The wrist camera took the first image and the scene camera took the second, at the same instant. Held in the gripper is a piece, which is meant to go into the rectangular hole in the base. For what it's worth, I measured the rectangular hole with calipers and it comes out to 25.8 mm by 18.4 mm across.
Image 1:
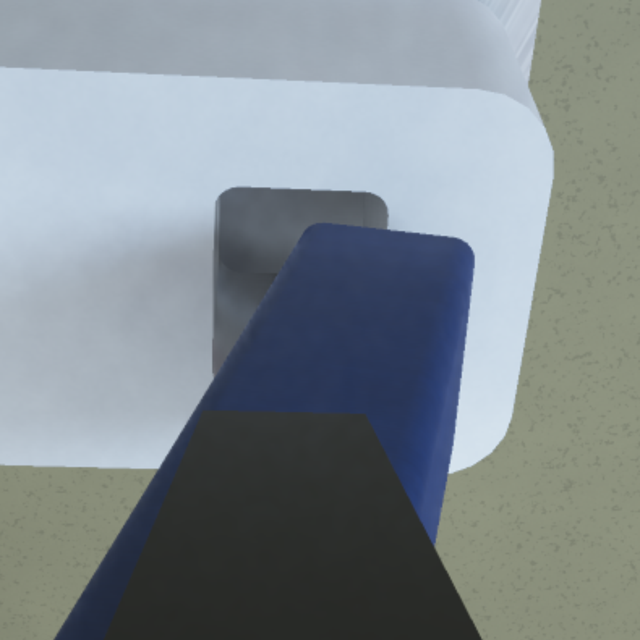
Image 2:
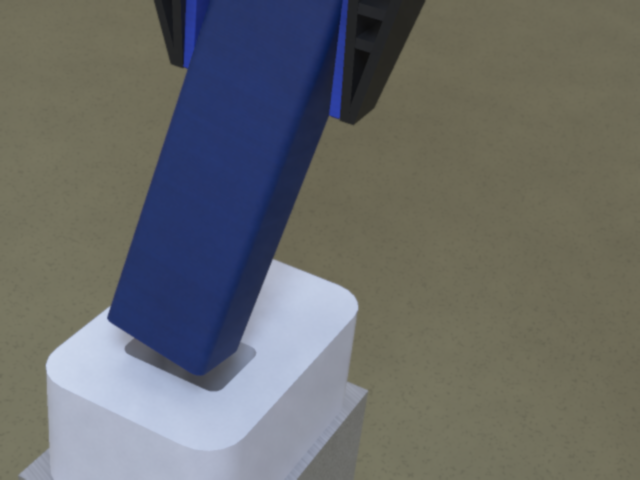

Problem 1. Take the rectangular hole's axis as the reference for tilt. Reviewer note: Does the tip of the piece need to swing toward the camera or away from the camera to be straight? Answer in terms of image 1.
The tip needs to swing 11° toward the camera.
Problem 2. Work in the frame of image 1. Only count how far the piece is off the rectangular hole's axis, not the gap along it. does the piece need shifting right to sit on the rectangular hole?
no
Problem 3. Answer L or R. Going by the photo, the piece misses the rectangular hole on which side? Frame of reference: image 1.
R
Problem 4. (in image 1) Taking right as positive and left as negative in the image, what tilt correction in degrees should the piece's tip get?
-11°
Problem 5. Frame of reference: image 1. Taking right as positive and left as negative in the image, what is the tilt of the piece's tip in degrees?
11°
